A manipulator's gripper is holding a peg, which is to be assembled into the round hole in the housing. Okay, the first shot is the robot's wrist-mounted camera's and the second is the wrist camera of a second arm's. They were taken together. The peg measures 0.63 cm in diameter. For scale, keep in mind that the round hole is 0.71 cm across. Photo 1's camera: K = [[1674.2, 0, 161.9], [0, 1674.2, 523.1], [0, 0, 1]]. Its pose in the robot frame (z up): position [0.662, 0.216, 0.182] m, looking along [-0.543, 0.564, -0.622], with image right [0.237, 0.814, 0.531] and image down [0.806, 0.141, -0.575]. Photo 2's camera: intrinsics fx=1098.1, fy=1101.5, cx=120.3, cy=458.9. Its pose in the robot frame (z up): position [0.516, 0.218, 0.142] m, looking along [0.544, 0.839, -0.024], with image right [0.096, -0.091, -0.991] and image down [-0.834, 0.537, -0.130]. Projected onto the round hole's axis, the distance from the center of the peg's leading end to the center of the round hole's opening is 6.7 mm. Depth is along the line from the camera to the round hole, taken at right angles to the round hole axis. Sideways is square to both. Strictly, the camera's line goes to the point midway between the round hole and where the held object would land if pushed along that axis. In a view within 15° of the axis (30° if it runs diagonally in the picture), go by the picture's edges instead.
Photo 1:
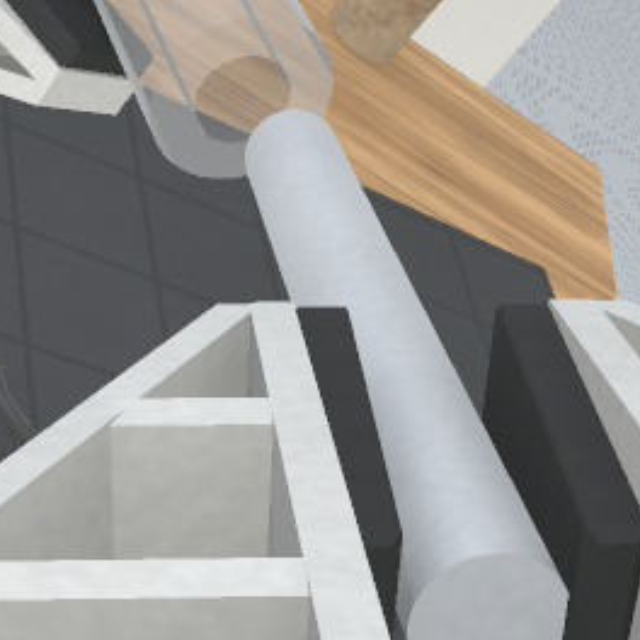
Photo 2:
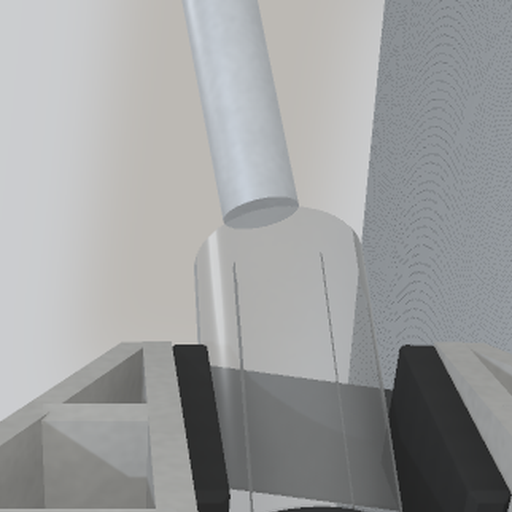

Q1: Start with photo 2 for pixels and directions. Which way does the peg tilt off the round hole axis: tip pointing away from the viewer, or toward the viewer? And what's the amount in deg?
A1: 22° away
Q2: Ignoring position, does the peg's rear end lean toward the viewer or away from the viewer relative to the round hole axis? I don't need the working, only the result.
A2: Toward
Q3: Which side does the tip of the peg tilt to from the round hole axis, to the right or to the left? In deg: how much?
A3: 5° right
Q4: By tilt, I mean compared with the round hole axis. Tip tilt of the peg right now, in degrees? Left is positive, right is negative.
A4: -5°
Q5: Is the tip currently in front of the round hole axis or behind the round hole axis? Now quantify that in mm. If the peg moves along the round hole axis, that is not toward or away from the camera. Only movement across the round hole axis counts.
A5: 1.1 mm behind
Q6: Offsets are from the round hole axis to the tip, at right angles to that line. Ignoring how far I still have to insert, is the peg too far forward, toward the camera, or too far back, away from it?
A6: It's too far back.
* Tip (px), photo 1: (291, 156)
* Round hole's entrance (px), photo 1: (242, 100)
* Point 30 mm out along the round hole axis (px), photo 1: (393, 399)
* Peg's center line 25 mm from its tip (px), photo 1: (353, 302)
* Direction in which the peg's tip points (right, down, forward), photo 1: [-0.07, -0.51, 0.86]
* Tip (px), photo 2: (260, 213)
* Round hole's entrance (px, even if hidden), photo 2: (277, 265)
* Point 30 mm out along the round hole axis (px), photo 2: (252, 16)
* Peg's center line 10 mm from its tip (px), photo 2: (239, 103)
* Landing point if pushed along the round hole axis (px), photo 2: (266, 275)
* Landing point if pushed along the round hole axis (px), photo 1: (261, 98)
